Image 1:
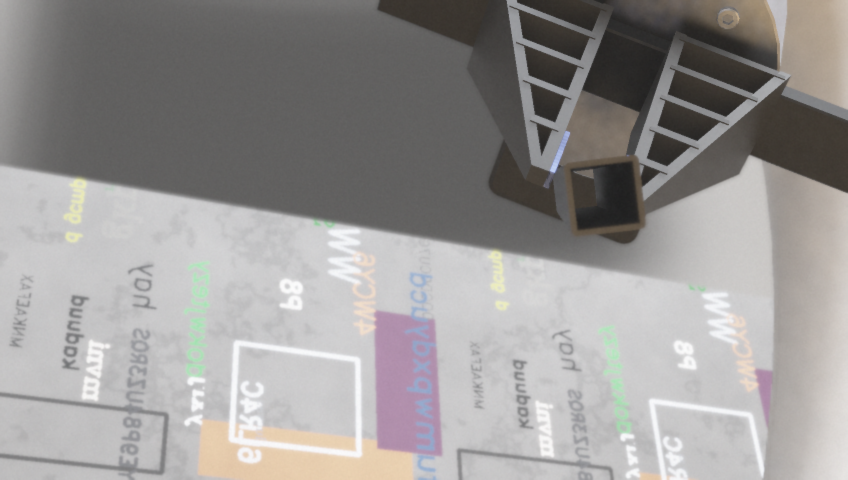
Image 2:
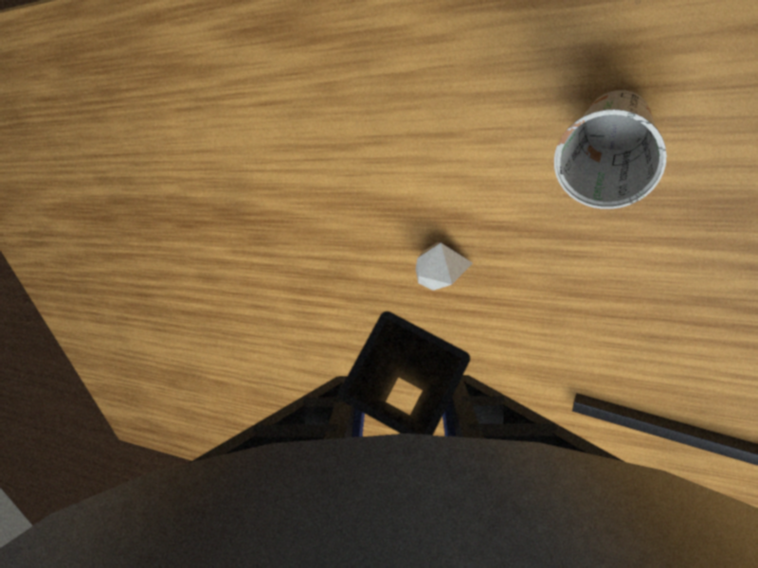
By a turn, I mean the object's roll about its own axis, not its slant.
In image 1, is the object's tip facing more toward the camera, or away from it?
Toward
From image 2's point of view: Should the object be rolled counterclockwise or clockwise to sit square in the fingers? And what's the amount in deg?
29 deg counterclockwise
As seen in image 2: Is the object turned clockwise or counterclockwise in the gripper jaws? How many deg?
29 deg clockwise
